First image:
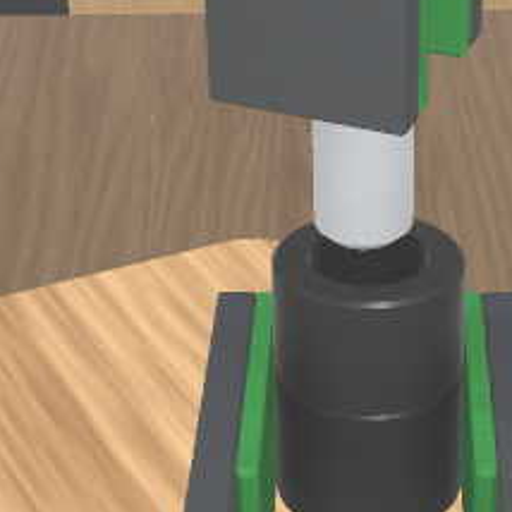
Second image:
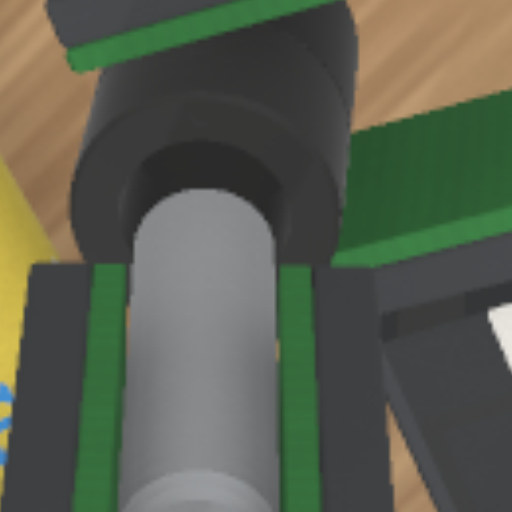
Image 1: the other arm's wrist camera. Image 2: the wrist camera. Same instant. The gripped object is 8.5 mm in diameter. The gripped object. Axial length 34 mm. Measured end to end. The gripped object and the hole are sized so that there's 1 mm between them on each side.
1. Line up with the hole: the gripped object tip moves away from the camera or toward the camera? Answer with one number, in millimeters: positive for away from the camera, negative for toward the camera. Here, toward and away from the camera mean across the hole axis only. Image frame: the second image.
0

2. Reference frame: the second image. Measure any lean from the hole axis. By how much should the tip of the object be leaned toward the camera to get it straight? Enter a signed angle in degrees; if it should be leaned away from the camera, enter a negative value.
2°

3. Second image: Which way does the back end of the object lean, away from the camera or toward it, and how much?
Toward the camera, 2 degrees.
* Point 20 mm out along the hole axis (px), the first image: (368, 41)
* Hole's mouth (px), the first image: (368, 255)
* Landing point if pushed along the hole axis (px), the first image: (363, 256)
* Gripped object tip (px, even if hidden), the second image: (204, 242)
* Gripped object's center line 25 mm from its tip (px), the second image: (199, 462)
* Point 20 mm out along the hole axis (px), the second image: (172, 391)

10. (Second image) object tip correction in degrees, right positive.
4

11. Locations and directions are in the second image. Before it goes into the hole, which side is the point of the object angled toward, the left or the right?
It's angled toward the left.
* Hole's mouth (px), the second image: (204, 216)
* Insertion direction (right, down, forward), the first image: [0.00, 0.89, 0.45]
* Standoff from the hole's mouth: 3 mm
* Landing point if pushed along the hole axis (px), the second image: (208, 221)
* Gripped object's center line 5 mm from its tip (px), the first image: (363, 179)
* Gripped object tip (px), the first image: (363, 229)
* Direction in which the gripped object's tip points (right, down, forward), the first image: [0.00, 0.85, 0.52]

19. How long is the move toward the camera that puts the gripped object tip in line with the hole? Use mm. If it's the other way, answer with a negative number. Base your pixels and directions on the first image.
0

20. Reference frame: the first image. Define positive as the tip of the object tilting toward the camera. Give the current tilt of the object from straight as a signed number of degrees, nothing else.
-5

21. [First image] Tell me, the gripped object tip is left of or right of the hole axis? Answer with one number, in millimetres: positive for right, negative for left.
0
